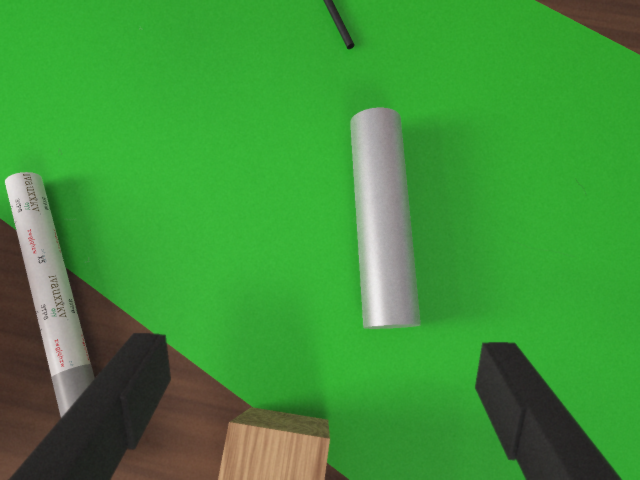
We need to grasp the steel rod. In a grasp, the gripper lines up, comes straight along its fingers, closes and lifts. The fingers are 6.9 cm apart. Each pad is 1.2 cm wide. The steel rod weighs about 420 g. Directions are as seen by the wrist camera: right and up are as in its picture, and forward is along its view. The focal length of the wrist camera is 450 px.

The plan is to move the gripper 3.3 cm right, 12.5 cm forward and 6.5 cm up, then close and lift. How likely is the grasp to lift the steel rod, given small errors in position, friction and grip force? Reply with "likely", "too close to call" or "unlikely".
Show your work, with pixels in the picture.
Open fingertips: (317, 161) and (455, 164)
Their height above the table: 1.2 cm
Way in: clear.
The fingers overlap it by 2.1 cm from their tips.
Width at the pads: 2.5 cm
Once gripped, the pads press on it head-on.
Weight: about 420 g
Center of mass: (383, 217)
The pads can hold that.
Answer: likely
